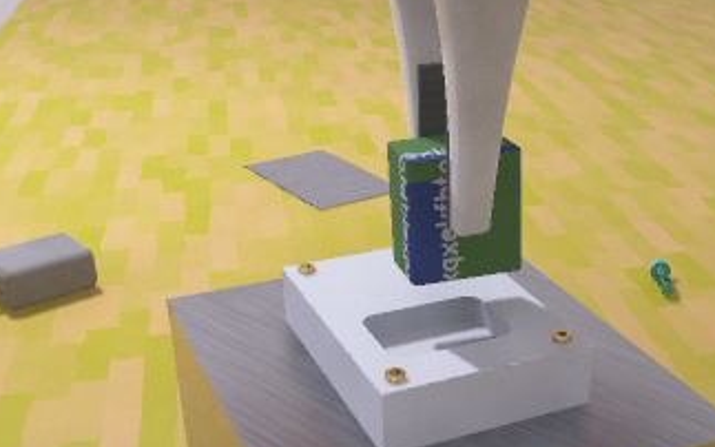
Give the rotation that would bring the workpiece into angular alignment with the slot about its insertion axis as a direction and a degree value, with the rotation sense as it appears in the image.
anticlockwise 7 deg

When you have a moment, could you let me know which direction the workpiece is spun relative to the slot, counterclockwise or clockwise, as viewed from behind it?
Clockwise

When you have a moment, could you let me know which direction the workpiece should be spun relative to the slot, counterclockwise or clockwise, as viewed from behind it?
Counterclockwise

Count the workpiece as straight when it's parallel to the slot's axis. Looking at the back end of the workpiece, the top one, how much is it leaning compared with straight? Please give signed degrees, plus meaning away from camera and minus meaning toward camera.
+3°

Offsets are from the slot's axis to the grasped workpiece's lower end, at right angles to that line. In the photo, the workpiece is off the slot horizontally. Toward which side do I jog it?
The left side

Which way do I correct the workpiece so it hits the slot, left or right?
left

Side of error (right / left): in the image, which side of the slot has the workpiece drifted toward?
Right

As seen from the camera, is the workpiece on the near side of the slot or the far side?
far
